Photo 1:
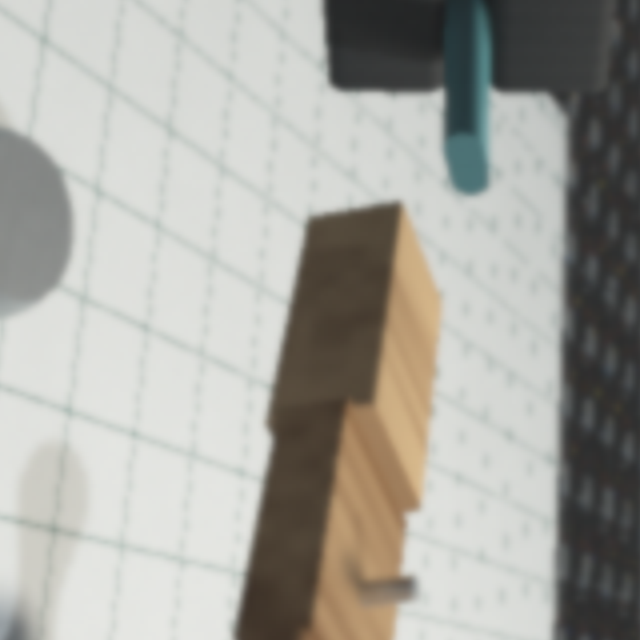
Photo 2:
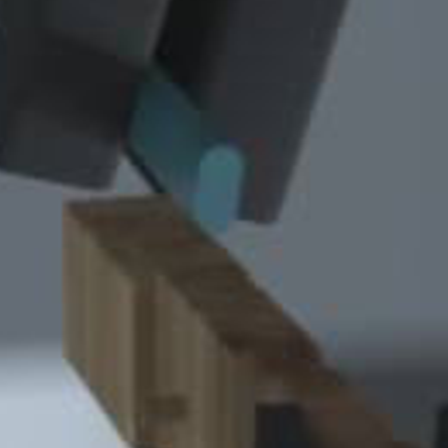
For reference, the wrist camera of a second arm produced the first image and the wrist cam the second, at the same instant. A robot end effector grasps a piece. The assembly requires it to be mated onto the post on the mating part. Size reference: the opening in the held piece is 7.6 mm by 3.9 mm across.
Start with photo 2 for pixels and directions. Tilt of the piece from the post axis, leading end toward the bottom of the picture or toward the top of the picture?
Down
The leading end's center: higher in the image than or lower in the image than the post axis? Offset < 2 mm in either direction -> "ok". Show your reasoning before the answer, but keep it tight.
Leading end at (117, 276), post at (218, 190)
Gap along the axis ≈ 4.5 mm
Pushed straight on, it lands at (101, 253)
Its miss has a component of 53.4 px toward the bottom of the picture
Scale that way ≈ 12.52 px/mm
Offset = 53.4 / 12.52 = 4.3 mm
Answer: Lower
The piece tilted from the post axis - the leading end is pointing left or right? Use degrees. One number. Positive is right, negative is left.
1
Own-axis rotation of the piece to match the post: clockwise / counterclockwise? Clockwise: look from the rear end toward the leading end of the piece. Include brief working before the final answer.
Across its leading end, its midline runs from (61, 280) to (172, 272)
Matched to the post, that would run from (61, 274) to (172, 277)
So it's rolled about 6° counterclockwise
Answer: Clockwise
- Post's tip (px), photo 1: (466, 165)
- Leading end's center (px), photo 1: (376, 260)
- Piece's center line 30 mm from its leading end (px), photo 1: (331, 559)
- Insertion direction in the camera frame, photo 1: [0.01, -0.75, 0.66]
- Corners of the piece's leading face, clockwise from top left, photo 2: (60, 199), (172, 192), (172, 350), (62, 359)
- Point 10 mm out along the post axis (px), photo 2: (259, 239)
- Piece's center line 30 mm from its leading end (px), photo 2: (229, 410)
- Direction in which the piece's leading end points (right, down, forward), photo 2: [-0.18, -0.22, 0.96]
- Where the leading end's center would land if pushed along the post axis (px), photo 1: (378, 219)
